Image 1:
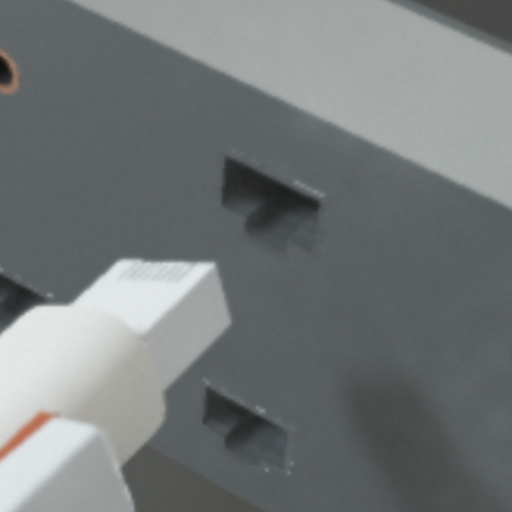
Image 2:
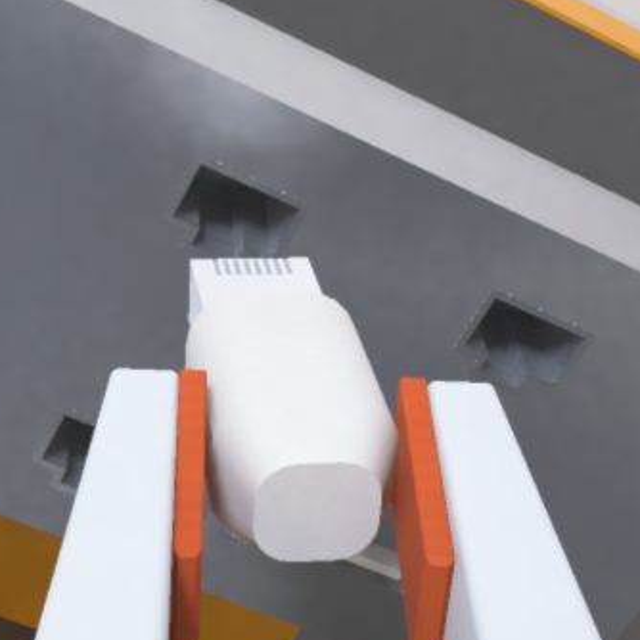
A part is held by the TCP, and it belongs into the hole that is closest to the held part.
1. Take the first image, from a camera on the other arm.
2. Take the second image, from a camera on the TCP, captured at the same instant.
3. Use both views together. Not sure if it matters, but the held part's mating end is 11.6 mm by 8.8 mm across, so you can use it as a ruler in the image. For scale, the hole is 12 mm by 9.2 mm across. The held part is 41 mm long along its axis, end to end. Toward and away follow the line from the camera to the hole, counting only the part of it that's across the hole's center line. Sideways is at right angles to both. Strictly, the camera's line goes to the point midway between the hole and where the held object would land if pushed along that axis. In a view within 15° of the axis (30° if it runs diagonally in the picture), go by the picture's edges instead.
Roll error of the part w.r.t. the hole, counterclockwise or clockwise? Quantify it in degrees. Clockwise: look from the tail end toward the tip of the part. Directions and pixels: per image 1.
24° counterclockwise

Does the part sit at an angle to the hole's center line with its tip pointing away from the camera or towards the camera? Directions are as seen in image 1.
Away

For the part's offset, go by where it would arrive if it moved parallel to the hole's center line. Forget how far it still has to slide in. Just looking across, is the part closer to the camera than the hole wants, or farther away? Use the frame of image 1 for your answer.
closer

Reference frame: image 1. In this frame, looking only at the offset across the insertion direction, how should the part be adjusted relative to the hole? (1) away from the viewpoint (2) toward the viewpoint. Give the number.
1
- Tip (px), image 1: (176, 290)
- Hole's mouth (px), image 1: (269, 203)
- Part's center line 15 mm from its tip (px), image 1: (94, 368)
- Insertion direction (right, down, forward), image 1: [0.58, -0.62, 0.52]
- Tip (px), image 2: (247, 288)
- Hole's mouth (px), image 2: (236, 212)
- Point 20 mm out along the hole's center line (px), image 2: (241, 305)
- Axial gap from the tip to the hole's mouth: 18 mm
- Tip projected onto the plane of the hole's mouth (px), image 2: (242, 208)
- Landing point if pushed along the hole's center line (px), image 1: (273, 199)
